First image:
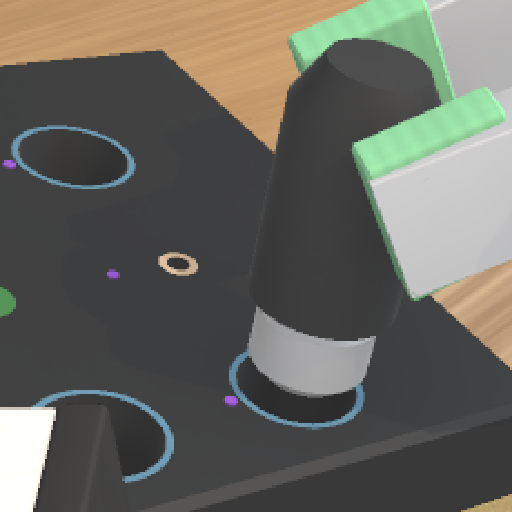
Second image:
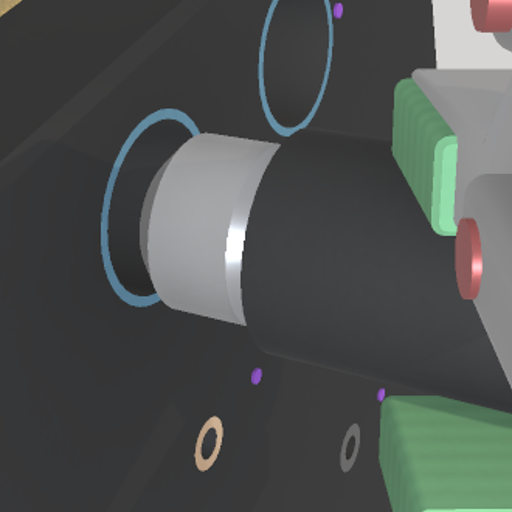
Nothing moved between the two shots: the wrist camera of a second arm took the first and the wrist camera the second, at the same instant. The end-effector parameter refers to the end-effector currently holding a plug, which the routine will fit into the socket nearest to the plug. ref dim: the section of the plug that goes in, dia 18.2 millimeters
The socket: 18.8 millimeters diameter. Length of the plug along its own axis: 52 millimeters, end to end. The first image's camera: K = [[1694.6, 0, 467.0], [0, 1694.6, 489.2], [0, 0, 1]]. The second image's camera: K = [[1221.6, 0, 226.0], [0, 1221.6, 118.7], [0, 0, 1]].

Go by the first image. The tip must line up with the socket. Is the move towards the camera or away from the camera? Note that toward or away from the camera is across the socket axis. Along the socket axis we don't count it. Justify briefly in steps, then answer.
The first image: tip at (304, 371), socket at (297, 385)
The second image: tip at (173, 216), socket at (158, 207)
Let g be the gap along the axis, d the offset away from the first image's camera, and s the offset to the right in the first image
s ≈ 0.6 mm
In the first image it looks 2.3 mm out along the axis: 0.82 g + 0.58 d = 2.3
In the second image it looks 0.7 mm across the axis (down is positive): 1.0 d - 0.05 s = 0.7
Solving: g = 2.3 mm, d = 0.7 mm
Answer: Towards
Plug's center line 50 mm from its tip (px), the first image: (377, 74)
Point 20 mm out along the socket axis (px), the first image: (323, 276)
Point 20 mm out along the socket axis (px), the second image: (333, 241)
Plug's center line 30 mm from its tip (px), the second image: (452, 271)
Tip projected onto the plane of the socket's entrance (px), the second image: (154, 213)
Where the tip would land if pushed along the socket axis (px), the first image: (301, 383)
